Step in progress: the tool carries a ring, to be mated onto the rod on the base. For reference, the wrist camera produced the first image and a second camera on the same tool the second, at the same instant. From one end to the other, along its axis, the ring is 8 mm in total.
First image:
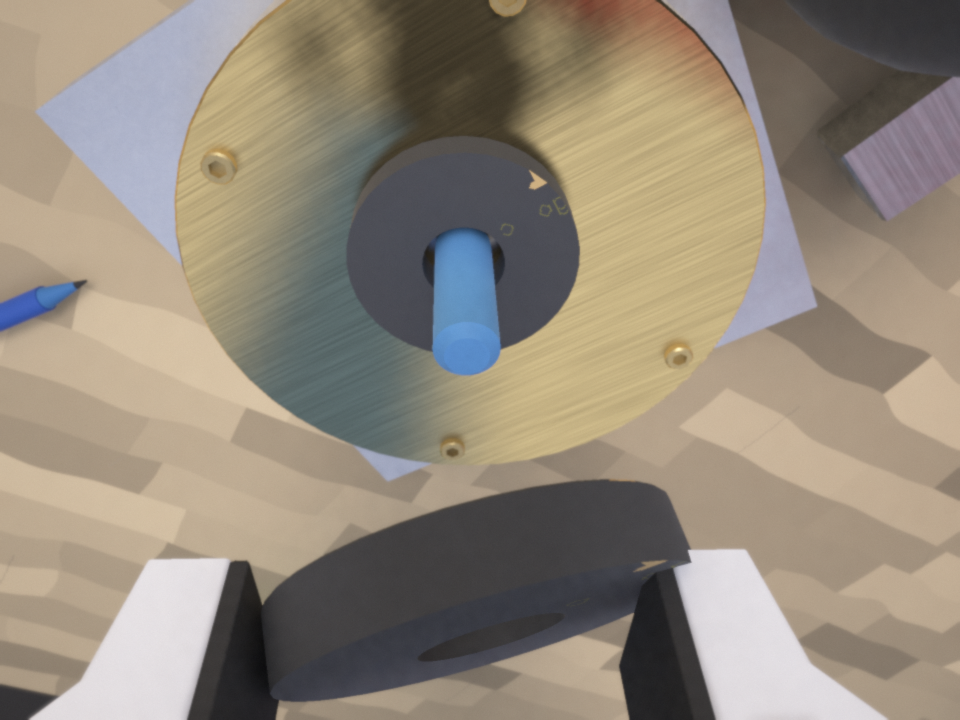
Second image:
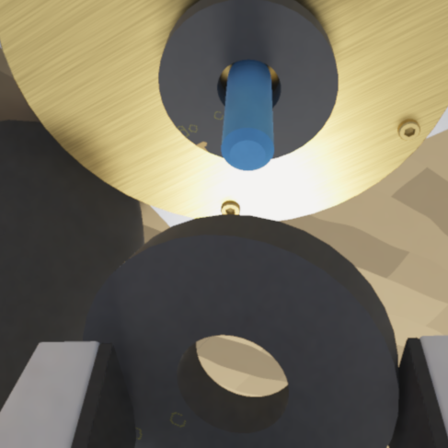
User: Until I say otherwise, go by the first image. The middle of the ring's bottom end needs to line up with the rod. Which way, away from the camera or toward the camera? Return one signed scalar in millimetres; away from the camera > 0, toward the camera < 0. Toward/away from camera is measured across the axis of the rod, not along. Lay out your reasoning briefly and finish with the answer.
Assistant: The first image: leading end at (473, 565), rod at (467, 356)
The second image: leading end at (246, 352), rod at (247, 155)
Let g be the gap along the axis, d the offset away from the first image's camera, and s the offset to the right in the first image
s ≈ -0.2 mm
In the first image it looks 24.8 mm out along the axis: 0.63 g + 0.78 d = 24.8
In the second image it looks 32.2 mm out along the axis: 0.58 g - 0.81 d + 0.06 s = 32.2
Solving: g = 47.0 mm, d = -6.1 mm
Answer: 6.1
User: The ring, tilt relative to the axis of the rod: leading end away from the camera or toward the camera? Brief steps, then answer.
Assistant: If it were straight, the ring would be seen about 55° from end-on
It's seen about 77° from end-on
Its tail end leans 77 - 55 = 22° away from the camera, so its leading end points toward the camera
Answer: Toward
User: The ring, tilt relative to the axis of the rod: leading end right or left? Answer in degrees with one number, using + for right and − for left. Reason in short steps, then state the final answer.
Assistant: Leading end at (473, 565)
10 mm back along its center line: (496, 652)
If it were straight, that would be at (475, 644)
The difference has a component of 20.4 px right
At about 9.11 px/mm, that's 20.4 / 9.11 = 2.2 mm
Its tail end leans asin(2.2 / 10) = 13° that way, so its leading end points left
Answer: -13
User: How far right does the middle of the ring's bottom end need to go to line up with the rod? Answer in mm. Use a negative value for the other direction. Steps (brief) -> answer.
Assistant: Leading end at (473, 565), rod at (467, 356)
Gap along the axis ≈ 47.1 mm
Pushed straight on, it lands at (465, 328)
Its miss has a component of 0.9 px left
Scale that way ≈ 5.8 px/mm
Offset = 0.9 / 5.8 = 0.2 mm
Answer: 0.2
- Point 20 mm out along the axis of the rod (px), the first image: (469, 438)
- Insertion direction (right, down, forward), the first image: [-0.03, -0.63, 0.78]
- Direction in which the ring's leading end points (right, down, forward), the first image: [-0.26, -0.84, 0.47]
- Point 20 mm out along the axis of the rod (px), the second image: (246, 214)
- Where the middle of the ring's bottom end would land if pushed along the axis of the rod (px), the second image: (249, 176)
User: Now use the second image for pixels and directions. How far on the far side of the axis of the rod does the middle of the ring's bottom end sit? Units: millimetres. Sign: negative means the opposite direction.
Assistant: 6.0
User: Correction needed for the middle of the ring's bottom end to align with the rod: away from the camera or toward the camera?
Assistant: Toward
